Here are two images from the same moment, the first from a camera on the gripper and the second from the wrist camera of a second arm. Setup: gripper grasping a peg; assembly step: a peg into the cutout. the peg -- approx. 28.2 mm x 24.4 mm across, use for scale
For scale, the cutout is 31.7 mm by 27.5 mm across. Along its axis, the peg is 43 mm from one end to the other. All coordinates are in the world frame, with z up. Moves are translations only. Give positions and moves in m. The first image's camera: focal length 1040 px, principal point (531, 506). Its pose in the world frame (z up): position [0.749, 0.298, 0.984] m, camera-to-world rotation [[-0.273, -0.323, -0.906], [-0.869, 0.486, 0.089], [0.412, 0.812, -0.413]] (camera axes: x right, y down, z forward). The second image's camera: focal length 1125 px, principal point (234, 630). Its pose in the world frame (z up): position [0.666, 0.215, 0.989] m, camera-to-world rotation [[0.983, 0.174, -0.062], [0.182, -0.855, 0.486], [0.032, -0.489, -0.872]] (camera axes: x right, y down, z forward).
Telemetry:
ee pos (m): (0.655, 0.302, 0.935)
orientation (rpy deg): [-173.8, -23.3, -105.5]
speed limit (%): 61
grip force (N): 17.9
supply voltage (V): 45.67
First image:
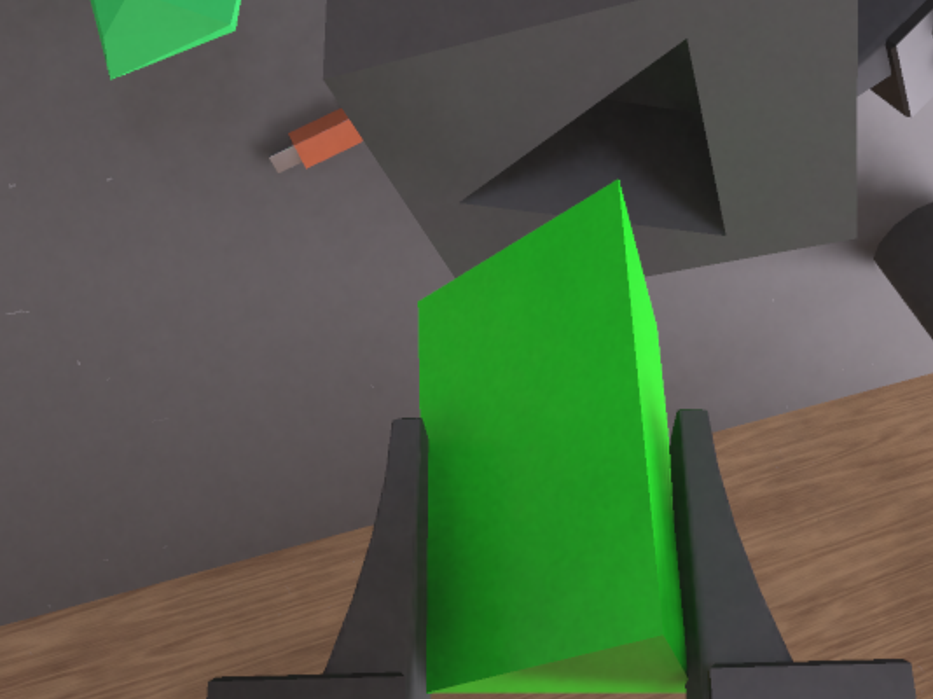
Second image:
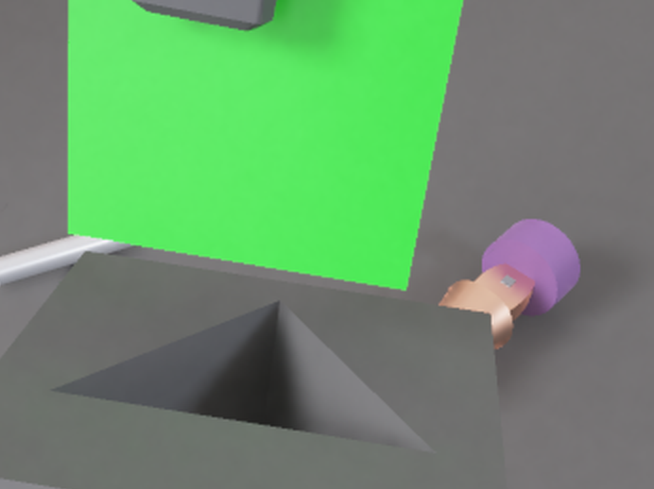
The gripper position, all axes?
(0.655, 0.302, 0.935)
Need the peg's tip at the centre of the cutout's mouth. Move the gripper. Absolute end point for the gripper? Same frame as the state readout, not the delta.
(0.657, 0.291, 0.929)
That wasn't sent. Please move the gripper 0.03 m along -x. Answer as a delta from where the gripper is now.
(-0.030, 0.000, 0.000)
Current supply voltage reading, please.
45.67 V
